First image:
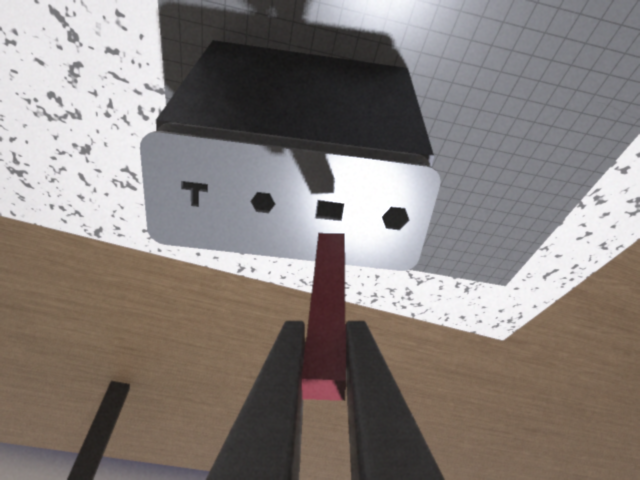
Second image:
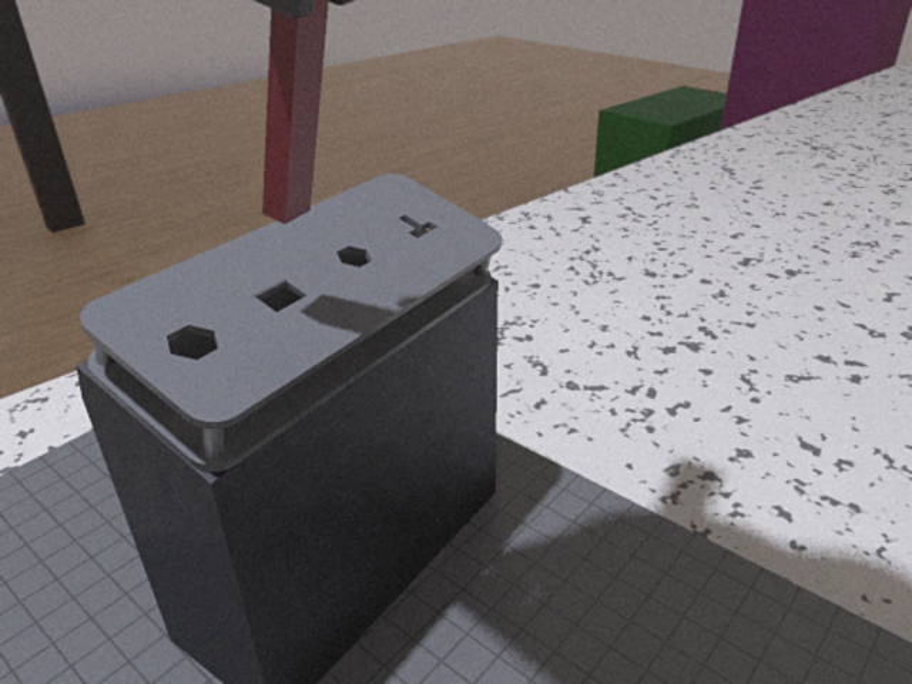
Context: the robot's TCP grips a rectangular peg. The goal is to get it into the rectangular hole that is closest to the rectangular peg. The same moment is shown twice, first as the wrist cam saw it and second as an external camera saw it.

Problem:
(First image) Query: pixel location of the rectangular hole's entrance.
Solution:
(329, 210)

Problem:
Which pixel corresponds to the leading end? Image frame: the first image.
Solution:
(331, 240)

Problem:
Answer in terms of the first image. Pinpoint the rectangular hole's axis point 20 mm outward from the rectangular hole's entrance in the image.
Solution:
(330, 230)

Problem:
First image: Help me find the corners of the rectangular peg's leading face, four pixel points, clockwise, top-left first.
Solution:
(318, 232), (345, 233), (344, 248), (318, 248)

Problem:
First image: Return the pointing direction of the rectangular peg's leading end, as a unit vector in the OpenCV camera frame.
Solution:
[0.04, -0.49, 0.87]

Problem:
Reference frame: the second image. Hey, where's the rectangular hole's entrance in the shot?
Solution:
(281, 294)

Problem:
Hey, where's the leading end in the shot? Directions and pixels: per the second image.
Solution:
(286, 212)

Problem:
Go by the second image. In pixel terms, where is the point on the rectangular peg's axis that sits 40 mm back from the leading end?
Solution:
(296, 62)

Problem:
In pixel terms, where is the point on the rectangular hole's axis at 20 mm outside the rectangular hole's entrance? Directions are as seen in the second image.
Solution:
(285, 239)

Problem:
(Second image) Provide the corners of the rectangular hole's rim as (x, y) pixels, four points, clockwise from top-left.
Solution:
(255, 295), (286, 279), (307, 294), (276, 311)

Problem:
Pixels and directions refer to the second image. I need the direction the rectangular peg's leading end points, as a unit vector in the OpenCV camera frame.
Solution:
[-0.20, 0.76, 0.61]

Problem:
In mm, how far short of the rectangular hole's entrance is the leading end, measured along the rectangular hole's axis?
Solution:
28.9 mm

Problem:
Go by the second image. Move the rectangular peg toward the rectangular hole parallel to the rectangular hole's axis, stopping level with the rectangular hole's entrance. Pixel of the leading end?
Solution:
(280, 295)

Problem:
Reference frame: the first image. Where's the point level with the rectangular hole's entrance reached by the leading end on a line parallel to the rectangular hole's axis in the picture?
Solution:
(330, 210)

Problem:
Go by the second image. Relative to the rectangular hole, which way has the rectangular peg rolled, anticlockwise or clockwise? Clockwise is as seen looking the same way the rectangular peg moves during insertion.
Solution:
anticlockwise

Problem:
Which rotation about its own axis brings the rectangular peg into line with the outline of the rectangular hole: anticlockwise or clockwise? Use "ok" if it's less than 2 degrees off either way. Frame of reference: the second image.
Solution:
clockwise

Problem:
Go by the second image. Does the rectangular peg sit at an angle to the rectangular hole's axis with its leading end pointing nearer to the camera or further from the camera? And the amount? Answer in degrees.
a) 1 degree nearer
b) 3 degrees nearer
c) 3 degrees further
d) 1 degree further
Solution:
b

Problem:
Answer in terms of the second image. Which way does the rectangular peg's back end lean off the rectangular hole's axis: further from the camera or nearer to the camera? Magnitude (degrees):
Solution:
further, 3 degrees
